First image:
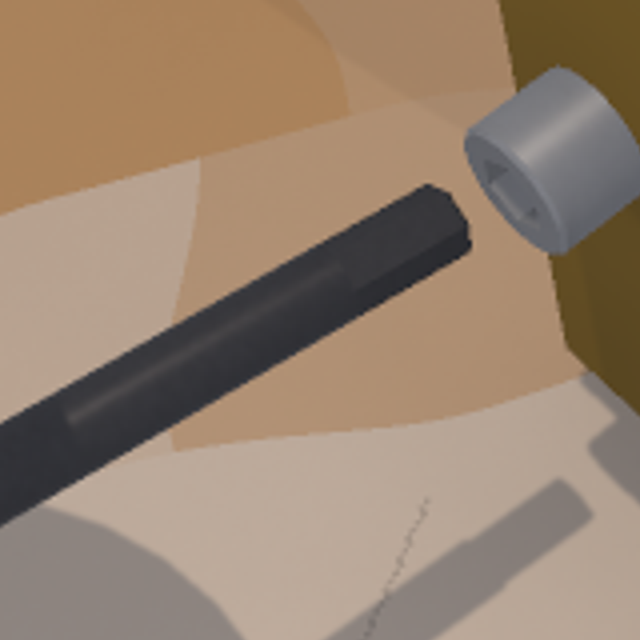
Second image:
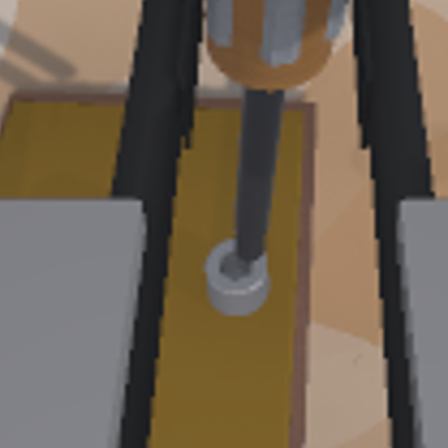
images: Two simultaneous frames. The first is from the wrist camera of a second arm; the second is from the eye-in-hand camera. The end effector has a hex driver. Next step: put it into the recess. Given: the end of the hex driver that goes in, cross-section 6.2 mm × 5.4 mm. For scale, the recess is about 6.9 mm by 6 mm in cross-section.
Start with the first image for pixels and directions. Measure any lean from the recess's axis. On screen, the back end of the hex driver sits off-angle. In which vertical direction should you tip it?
Down

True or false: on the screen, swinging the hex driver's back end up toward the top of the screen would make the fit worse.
True
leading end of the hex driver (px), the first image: x=452, y=215
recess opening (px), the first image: x=512, y=194
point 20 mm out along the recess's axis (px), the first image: x=296, y=357
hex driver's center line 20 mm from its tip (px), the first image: x=217, y=350
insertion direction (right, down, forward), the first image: [0.69, -0.57, 0.44]
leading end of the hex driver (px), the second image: x=249, y=248
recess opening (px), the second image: x=236, y=264
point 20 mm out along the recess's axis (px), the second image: x=232, y=204
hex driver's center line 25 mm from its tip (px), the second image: x=255, y=181
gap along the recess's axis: 4.0 mm
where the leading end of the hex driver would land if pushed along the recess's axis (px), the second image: x=249, y=260
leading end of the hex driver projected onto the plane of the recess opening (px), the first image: x=493, y=184

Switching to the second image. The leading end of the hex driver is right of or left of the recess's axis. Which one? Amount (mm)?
right, 2.5 mm

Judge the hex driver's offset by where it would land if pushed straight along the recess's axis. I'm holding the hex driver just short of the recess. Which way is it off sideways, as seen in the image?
Right.
